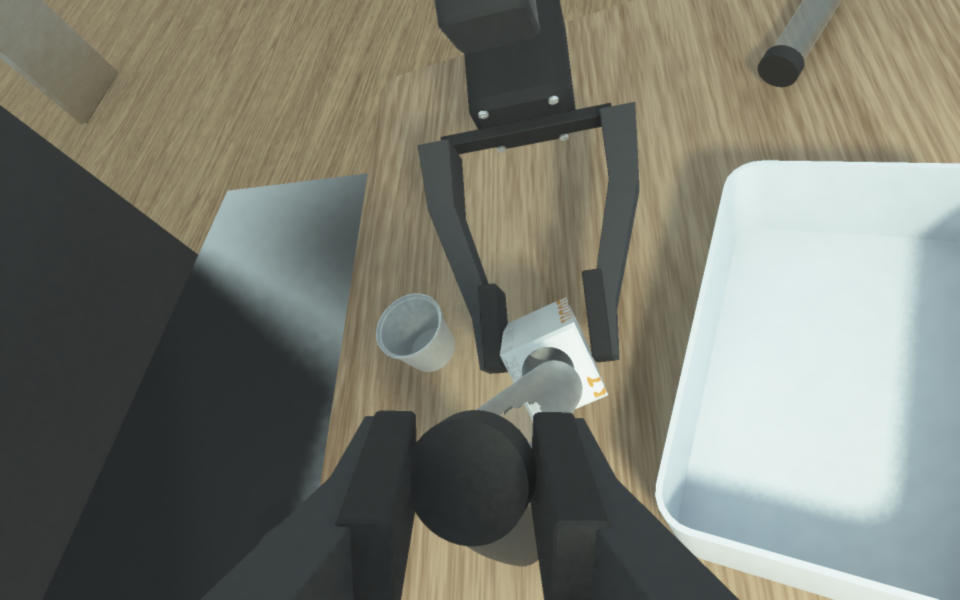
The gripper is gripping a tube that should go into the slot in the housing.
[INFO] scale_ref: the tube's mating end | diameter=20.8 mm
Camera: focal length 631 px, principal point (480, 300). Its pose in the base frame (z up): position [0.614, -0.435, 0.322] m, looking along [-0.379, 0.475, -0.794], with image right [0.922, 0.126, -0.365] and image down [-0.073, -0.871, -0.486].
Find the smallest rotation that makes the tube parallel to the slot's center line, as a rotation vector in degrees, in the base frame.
[11, 9, 4]
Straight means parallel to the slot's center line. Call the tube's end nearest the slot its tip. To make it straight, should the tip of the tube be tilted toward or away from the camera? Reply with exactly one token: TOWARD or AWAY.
TOWARD
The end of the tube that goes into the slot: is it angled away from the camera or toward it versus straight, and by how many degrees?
Away from the camera, 12°
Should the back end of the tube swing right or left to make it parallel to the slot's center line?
right
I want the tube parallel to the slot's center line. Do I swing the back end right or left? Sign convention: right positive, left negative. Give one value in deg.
10
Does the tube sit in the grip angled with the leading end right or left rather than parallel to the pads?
right
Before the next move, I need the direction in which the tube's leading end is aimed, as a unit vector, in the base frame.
[-0.12, 0.51, -0.85]
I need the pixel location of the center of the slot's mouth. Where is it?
(548, 372)
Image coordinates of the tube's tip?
(555, 387)
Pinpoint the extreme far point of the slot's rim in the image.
(551, 397)
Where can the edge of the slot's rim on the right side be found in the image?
(574, 369)
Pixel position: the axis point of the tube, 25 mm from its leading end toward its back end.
(544, 399)
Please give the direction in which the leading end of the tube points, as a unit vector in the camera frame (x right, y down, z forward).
[0.26, -0.02, 0.96]
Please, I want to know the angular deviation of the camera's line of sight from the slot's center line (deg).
18°
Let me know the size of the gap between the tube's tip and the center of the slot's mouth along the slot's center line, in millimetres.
21.1 mm
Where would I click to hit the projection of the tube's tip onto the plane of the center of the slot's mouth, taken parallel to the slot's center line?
(552, 370)
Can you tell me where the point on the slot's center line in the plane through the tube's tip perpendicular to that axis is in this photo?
(550, 389)
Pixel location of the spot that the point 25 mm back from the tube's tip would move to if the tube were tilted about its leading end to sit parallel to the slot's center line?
(558, 412)
